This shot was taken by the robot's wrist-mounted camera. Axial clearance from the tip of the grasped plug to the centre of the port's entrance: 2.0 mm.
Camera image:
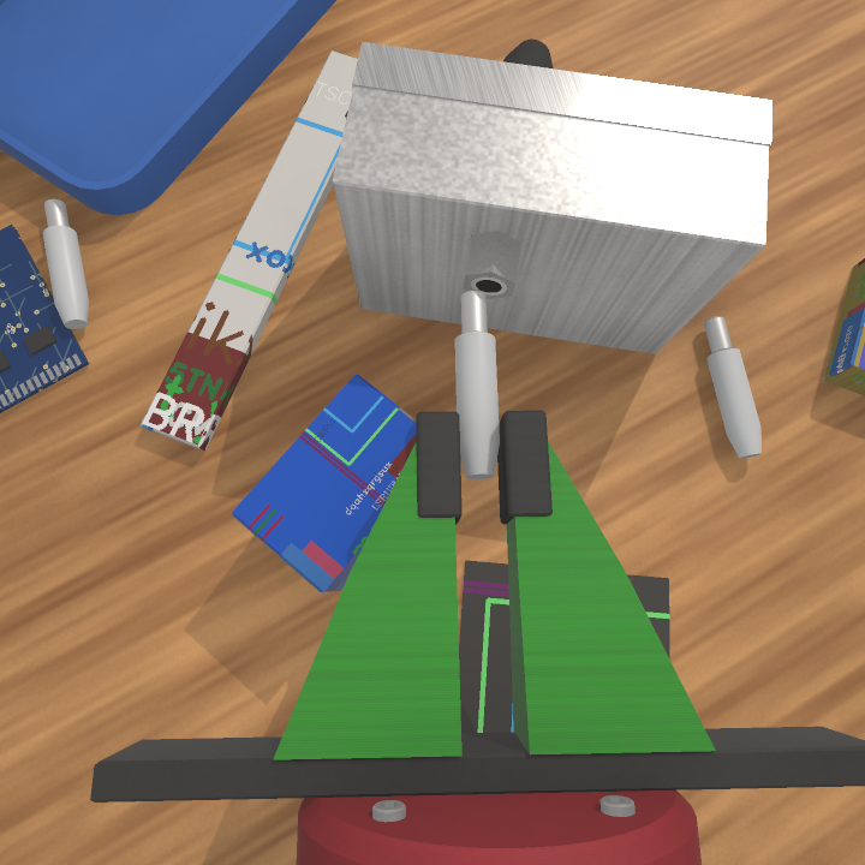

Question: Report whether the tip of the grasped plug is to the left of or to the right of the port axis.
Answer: Left
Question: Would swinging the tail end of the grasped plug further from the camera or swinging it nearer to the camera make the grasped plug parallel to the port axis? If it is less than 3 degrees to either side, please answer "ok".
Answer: ok
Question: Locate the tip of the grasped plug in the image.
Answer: (473, 293)
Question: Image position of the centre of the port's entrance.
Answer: (488, 286)
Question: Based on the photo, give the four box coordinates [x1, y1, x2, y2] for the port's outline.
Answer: [475, 279, 501, 292]
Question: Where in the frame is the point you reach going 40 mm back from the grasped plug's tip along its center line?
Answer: (479, 473)
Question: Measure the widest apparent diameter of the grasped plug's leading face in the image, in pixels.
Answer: 18 px
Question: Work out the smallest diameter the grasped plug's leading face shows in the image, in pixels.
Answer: 8 px
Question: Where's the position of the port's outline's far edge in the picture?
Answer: (487, 292)
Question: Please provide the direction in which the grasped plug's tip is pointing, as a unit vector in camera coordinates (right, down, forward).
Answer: [-0.01, -0.97, 0.26]
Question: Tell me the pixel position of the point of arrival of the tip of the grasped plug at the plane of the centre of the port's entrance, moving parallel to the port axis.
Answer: (474, 285)
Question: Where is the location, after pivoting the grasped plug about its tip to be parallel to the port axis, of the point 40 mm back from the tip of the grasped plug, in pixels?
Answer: (445, 471)
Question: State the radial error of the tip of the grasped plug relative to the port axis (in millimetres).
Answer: 3.1 mm
